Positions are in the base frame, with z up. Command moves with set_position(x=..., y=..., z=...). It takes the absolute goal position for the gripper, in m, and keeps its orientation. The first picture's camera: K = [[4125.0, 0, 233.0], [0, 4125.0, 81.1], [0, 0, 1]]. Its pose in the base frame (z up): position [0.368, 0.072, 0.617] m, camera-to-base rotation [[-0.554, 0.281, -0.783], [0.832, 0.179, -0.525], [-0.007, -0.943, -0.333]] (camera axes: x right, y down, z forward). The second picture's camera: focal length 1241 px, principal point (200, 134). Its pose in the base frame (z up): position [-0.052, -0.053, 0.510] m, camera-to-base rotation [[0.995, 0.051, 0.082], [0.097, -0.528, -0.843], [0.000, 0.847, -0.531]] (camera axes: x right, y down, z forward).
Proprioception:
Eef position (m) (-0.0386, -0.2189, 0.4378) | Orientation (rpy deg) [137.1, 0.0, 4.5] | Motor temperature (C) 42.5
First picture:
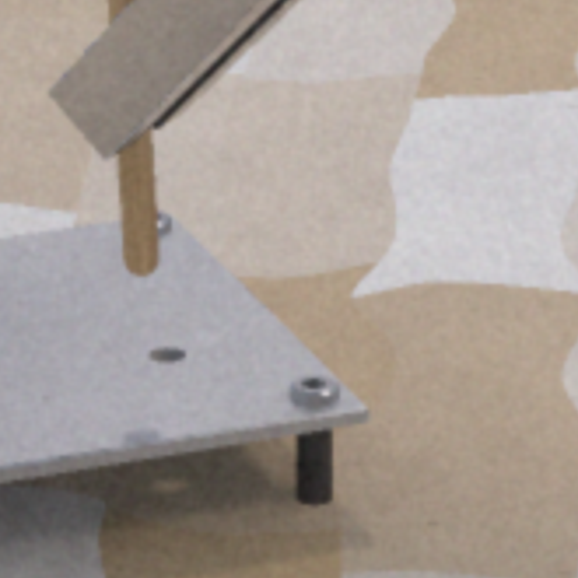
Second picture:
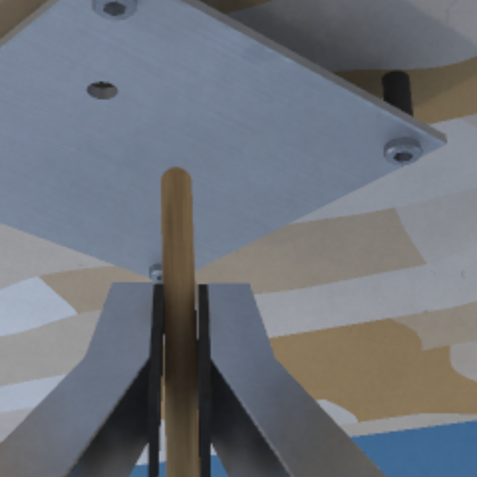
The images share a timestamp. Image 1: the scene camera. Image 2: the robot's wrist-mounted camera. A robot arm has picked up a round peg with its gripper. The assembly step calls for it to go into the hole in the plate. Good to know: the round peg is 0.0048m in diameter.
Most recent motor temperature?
42.5 C
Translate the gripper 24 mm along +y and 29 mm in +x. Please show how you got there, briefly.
Now at (-0.0386, -0.2189, 0.4378)
Move by (0.0290, 0.0240, 0.0000)
x: -0.0386 + 0.0290 = -0.0096
y: -0.2189 + 0.0240 = -0.1949
z: 0.4378 + 0.0000 = 0.4378
So: set_position(x=-0.0096, y=-0.1949, z=0.4378)
